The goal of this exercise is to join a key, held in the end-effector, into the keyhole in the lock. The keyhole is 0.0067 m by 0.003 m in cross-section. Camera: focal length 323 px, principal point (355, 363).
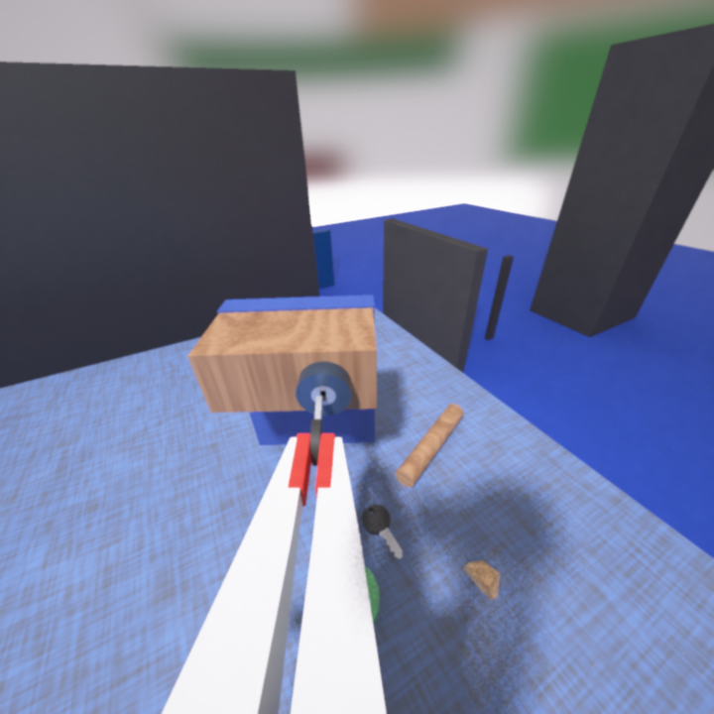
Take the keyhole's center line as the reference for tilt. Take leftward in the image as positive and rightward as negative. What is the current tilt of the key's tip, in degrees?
3.0°

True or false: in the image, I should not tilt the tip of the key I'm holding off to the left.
True

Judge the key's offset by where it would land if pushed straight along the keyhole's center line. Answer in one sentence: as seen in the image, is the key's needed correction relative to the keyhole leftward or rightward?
Its needed correction is rightward.

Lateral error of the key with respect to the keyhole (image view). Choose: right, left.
Left

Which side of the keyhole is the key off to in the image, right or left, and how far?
Left, 2 mm

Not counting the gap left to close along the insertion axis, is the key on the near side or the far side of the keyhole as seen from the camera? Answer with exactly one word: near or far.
near

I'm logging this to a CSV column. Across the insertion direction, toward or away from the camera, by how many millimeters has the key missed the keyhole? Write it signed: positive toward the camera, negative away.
2

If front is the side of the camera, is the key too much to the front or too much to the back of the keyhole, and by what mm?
Too much to the front, 2 mm.
